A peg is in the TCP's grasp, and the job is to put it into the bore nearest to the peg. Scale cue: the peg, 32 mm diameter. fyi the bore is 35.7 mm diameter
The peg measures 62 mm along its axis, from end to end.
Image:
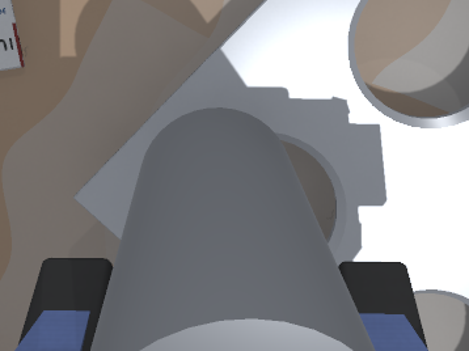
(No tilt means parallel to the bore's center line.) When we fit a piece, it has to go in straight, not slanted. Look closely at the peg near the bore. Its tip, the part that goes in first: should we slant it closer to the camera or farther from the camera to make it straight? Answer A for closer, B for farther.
B
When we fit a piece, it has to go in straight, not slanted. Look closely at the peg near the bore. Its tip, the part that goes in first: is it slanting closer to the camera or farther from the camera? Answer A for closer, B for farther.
A
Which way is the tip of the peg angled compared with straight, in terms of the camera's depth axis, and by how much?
Toward the camera, 3.4°
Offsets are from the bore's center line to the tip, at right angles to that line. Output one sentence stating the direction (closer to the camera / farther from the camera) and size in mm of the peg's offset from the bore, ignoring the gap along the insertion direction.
The peg is 13 mm closer to the camera.
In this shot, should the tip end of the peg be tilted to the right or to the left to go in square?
It should be tilted to the right.
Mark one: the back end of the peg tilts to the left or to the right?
right
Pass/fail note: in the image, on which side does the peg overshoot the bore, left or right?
Left
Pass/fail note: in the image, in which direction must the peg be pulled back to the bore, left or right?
Right
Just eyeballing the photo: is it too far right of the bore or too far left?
It's too far left.
